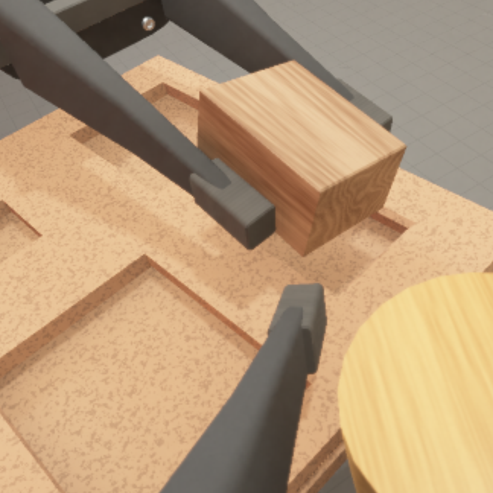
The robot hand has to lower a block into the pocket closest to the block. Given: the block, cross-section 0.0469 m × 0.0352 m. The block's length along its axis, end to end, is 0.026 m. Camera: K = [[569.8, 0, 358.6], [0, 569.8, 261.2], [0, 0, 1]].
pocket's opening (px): (321, 225)
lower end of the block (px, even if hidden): (291, 185)
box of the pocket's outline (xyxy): [237, 172, 408, 290]
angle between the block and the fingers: 90°
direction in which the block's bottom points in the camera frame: [-0.24, 0.64, 0.73]
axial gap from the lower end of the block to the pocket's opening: 23.7 mm
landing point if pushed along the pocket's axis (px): (304, 238)
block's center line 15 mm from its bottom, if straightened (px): (281, 146)
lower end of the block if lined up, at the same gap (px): (310, 172)
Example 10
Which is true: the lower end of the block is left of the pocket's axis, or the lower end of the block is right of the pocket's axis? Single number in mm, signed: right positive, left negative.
-6.7
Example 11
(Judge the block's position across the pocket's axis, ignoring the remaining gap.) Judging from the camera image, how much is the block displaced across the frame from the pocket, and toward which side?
6.7 mm toward the left
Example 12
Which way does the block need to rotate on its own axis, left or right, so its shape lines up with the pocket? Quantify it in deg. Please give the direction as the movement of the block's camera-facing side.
1° right
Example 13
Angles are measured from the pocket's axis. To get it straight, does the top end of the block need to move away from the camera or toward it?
Away
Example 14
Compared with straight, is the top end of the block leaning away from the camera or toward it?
Toward
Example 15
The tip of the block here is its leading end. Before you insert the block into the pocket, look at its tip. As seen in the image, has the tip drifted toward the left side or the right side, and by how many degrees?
The left side, 19 degrees
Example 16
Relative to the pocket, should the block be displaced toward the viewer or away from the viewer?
Away from the viewer
